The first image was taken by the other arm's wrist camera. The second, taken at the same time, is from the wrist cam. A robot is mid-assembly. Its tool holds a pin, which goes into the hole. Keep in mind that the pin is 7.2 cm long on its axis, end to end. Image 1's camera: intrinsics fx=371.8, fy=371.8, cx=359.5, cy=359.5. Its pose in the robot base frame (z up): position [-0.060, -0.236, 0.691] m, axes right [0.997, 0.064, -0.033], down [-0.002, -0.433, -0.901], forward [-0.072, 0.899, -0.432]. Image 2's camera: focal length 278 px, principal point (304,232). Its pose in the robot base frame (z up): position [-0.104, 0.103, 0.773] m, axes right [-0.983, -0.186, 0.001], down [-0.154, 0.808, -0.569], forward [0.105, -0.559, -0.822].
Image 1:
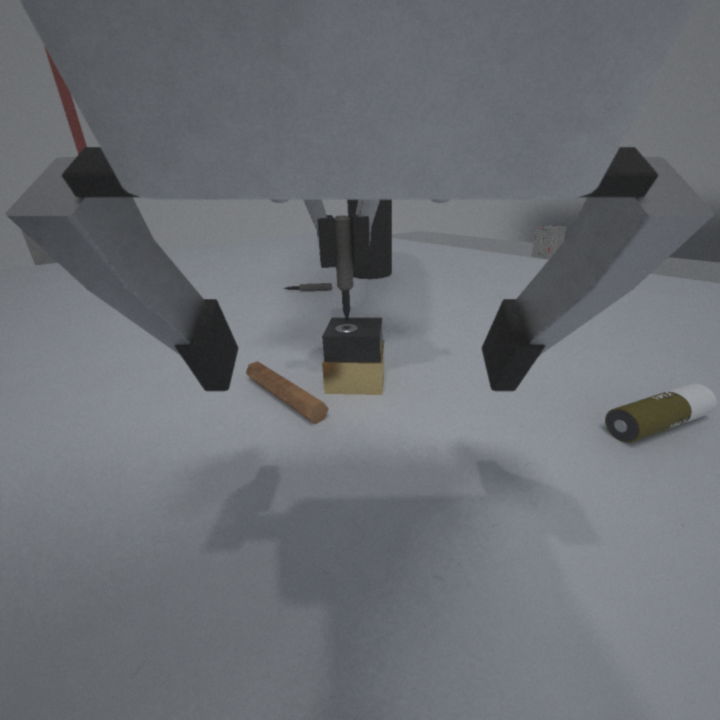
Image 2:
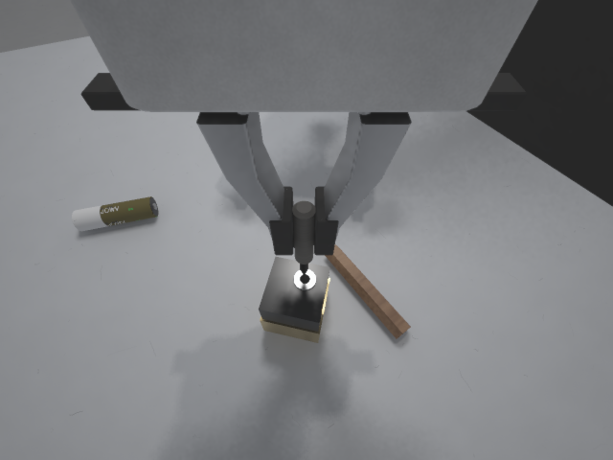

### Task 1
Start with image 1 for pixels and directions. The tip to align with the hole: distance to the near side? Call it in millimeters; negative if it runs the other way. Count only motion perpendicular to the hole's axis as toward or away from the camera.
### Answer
-0.6

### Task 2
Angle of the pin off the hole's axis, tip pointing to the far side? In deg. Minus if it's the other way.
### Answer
0
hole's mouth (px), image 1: (346,327)
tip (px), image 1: (347,321)
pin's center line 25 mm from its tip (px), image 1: (345,287)
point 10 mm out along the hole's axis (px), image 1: (345,314)
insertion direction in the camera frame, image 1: [0.03, 0.90, 0.43]
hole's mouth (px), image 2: (304,278)
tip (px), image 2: (304,274)
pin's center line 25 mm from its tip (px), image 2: (304,256)
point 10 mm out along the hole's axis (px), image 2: (304,272)
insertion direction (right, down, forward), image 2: [0.00, 0.57, 0.82]
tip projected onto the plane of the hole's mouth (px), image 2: (304,278)
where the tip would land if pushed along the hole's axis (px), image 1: (347,327)

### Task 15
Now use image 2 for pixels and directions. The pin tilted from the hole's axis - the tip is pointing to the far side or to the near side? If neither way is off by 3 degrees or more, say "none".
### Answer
none
